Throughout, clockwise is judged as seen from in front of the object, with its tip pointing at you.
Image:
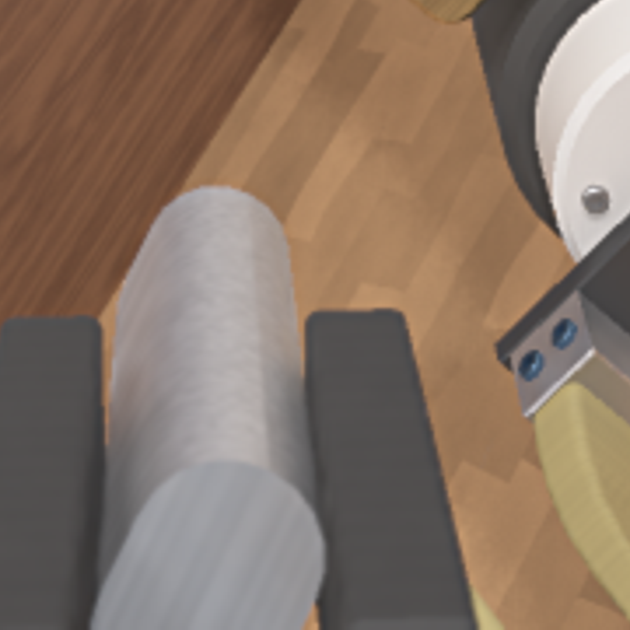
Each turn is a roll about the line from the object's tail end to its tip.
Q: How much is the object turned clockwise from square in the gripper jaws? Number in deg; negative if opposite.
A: -27
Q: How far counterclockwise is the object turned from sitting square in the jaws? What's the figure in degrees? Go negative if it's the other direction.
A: 27
